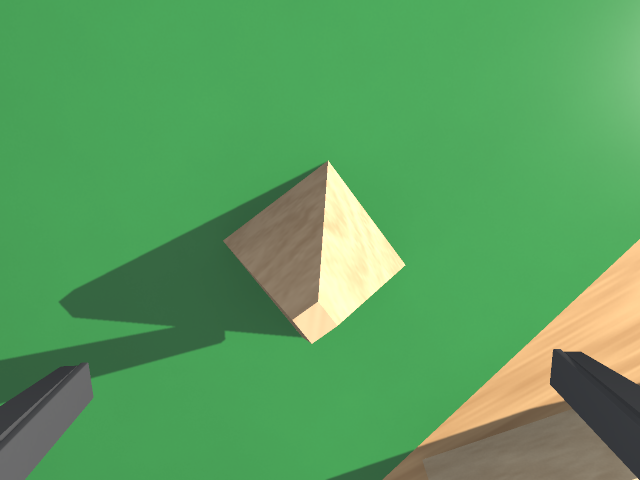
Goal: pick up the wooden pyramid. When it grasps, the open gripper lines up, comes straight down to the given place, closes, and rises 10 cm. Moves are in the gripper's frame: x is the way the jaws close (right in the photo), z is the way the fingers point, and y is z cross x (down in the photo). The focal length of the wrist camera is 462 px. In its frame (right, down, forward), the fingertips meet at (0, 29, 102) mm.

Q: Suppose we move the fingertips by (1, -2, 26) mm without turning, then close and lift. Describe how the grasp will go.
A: It slips out as the fingers close.

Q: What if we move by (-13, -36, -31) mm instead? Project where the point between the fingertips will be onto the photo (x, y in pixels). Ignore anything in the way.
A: (220, 253)

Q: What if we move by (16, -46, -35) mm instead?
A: (441, 173)

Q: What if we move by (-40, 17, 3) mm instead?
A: (154, 435)

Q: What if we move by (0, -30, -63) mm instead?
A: (323, 440)

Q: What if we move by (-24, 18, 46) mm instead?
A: (248, 352)

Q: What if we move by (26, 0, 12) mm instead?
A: (426, 344)
